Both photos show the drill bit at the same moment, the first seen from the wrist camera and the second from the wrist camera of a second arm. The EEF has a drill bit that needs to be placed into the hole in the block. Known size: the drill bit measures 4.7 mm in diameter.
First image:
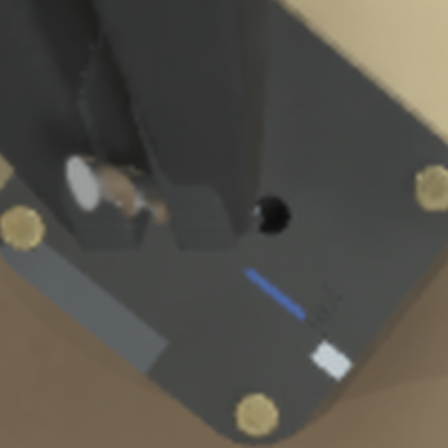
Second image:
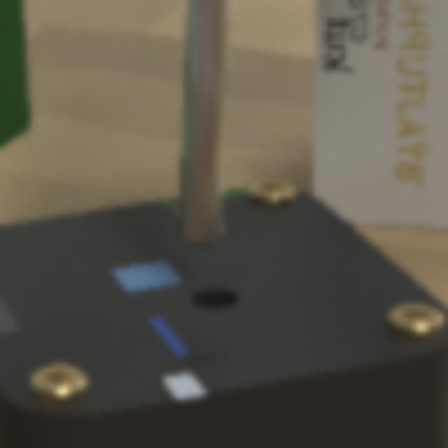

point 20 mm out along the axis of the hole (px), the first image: (228, 214)
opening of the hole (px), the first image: (270, 215)
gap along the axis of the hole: 7.0 mm
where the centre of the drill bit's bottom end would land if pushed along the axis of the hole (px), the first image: (258, 218)
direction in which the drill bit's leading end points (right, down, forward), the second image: [-0.01, 0.93, 0.38]
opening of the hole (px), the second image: (214, 298)

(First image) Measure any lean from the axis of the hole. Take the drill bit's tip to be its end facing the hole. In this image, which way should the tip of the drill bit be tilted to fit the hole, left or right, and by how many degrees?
Right, 3 degrees
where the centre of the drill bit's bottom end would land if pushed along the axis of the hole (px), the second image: (199, 297)
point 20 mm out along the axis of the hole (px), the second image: (212, 126)
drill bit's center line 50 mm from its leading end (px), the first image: (125, 192)
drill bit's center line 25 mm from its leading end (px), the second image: (209, 14)
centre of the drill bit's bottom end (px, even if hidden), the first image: (243, 218)
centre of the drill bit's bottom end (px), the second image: (198, 238)

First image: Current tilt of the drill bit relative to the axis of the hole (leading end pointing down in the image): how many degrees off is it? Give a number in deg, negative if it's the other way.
3

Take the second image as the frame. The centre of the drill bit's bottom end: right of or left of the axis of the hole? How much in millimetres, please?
left, 1.7 mm

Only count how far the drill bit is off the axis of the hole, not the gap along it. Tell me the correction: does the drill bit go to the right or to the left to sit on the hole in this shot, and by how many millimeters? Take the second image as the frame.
To the right, 1.7 millimeters
